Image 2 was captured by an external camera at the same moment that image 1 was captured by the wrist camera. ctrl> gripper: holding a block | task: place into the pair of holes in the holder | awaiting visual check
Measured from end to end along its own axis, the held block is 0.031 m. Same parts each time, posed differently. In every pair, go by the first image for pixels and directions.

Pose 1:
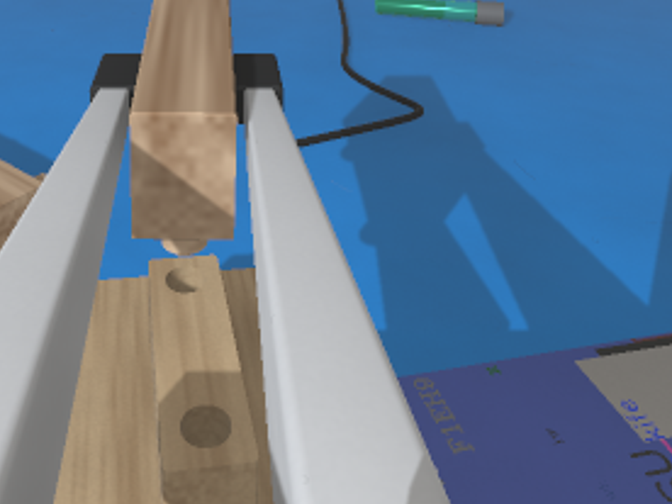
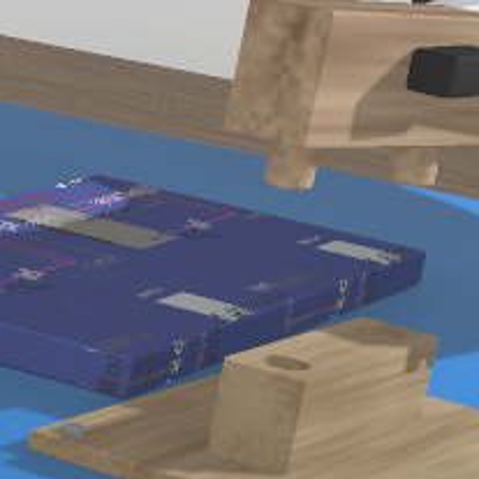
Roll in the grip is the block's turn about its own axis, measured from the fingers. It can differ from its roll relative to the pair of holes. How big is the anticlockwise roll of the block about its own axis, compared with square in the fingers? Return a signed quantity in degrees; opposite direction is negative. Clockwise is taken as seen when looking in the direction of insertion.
0

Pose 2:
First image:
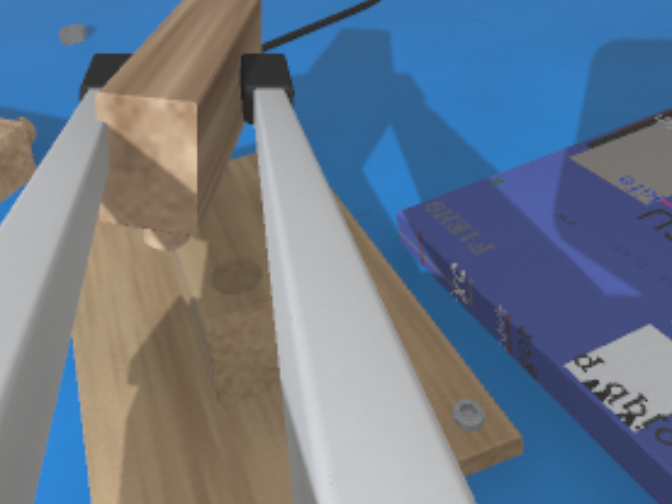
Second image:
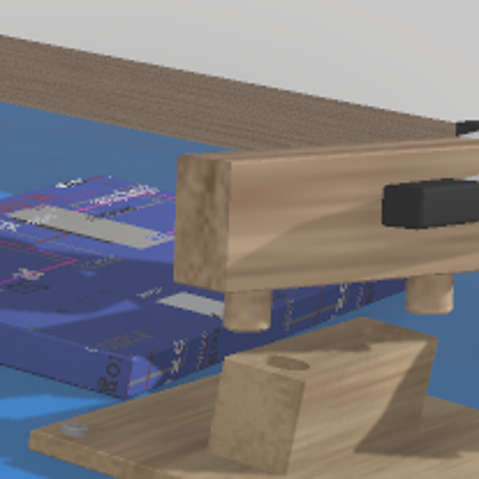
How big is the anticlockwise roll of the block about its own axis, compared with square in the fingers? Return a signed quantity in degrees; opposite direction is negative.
-13
